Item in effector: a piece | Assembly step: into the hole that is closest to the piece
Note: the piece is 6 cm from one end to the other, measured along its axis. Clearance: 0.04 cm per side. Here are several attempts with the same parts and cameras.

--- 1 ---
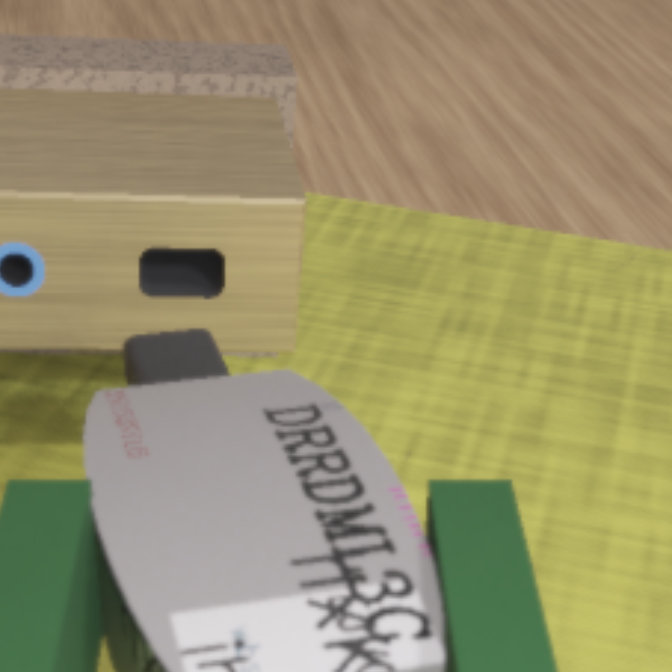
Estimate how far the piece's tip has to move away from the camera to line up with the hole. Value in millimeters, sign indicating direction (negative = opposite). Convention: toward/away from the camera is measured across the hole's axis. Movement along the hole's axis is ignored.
2.9
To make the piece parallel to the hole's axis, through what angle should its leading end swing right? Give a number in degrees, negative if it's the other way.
8
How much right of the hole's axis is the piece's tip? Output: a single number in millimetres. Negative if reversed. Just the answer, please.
-2.4
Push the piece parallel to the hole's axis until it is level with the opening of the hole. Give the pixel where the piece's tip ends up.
[159, 252]
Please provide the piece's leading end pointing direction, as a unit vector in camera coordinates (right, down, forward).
[-0.24, -0.56, 0.79]

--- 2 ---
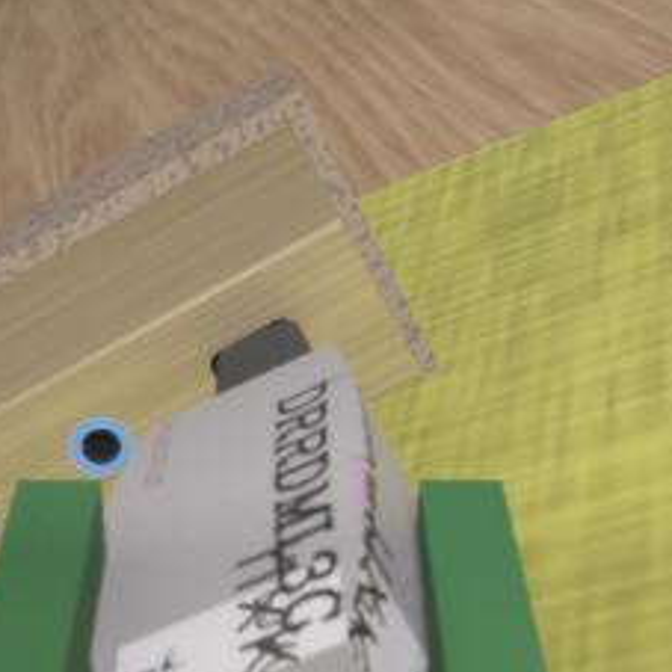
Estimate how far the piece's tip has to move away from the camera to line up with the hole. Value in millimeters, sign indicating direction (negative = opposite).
1.3
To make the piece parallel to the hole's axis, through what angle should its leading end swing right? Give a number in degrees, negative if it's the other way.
-8
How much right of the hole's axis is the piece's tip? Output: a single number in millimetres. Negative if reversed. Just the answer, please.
0.7
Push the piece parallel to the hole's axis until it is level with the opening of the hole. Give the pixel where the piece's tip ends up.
[263, 347]
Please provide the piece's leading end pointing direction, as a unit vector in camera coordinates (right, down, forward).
[0.00, -0.57, 0.82]

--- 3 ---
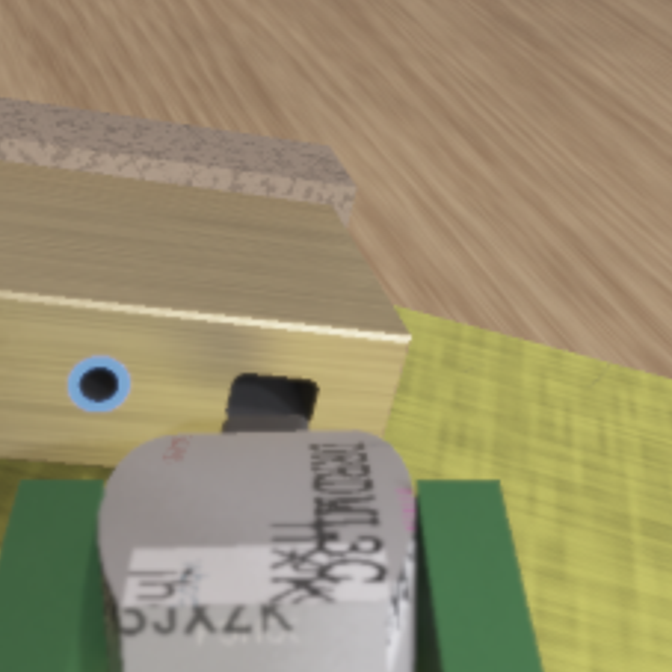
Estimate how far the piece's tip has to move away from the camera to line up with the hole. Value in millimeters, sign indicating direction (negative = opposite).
0.9
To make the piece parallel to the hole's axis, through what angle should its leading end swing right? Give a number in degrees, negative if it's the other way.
-6
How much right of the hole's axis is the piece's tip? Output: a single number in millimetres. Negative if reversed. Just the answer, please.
-2.2
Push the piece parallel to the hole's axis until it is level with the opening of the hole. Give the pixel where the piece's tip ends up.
[251, 401]
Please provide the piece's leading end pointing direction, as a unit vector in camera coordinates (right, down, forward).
[0.00, -0.34, 0.94]

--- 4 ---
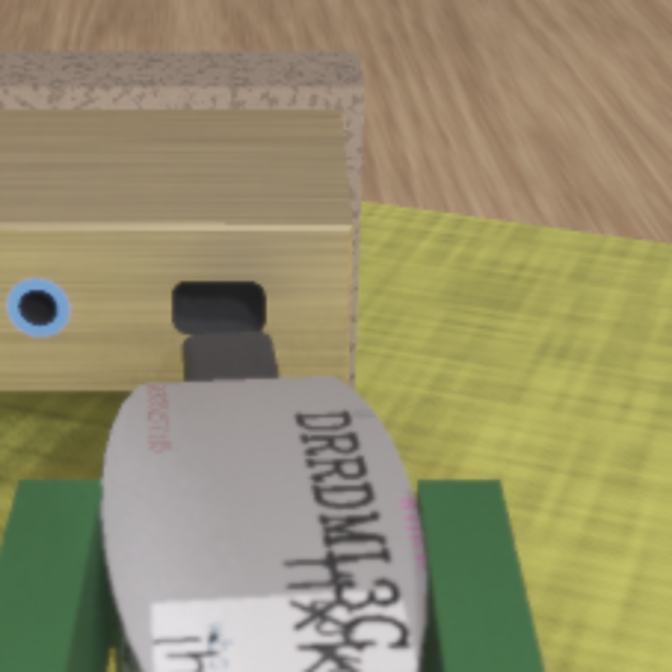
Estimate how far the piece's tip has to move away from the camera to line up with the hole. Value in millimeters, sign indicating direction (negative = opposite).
-1.2
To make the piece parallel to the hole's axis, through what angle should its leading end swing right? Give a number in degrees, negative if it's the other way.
6
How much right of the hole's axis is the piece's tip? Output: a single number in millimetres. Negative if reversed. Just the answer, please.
1.3
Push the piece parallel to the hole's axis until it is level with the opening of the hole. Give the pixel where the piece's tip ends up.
[230, 319]
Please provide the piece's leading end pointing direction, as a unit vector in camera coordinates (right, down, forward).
[-0.10, -0.56, 0.82]

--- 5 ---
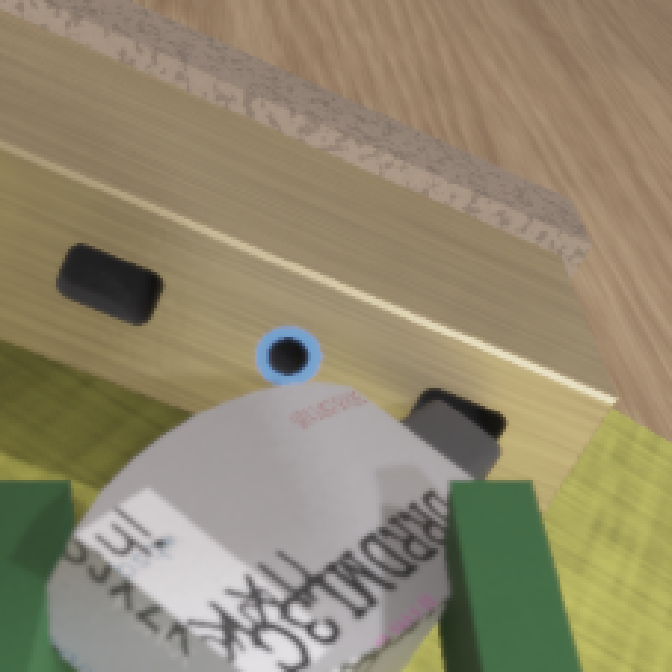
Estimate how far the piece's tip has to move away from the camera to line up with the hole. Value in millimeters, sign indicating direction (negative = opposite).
0.2
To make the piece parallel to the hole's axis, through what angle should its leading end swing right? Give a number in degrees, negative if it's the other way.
-24
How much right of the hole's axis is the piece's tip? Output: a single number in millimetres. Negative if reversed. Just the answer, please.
-0.1
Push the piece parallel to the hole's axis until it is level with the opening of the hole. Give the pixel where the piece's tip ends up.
[454, 423]
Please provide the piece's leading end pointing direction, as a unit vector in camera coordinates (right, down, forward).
[0.46, -0.33, 0.82]

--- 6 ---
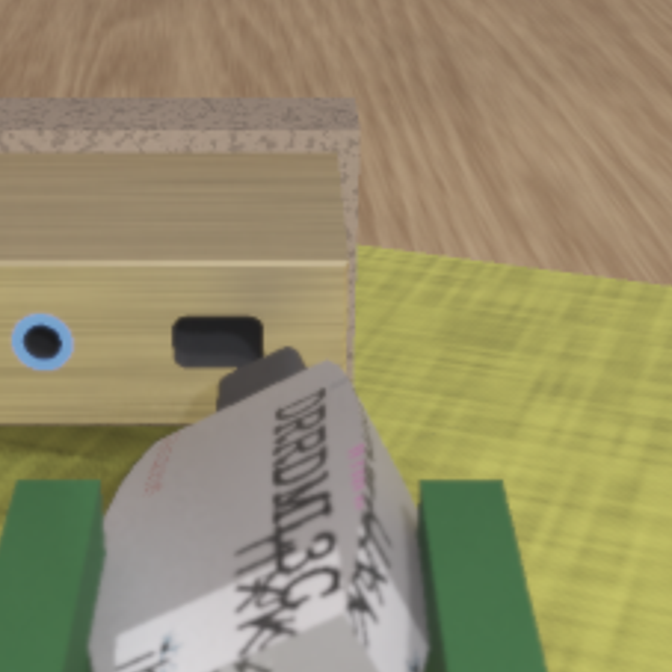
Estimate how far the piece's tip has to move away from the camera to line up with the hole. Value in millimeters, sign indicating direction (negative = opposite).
0.5
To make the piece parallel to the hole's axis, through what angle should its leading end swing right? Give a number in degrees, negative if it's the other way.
0
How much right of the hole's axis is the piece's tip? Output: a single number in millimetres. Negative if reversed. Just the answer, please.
5.3
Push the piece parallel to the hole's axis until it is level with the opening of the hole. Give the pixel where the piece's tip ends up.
[266, 341]
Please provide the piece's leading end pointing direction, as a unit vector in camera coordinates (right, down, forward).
[0.00, -0.50, 0.87]

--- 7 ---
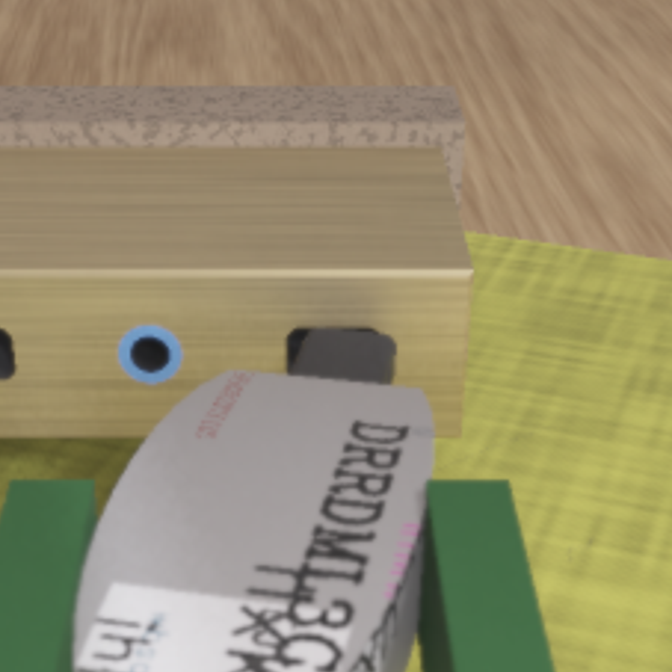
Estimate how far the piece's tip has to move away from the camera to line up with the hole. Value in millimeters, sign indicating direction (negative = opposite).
2.0
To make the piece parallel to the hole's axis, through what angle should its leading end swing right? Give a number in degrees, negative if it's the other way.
-12
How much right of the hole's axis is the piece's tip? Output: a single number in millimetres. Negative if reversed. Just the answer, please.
1.9
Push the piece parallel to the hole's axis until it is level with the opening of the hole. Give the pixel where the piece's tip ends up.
[350, 335]
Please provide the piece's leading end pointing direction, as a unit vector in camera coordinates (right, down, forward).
[0.21, -0.57, 0.80]
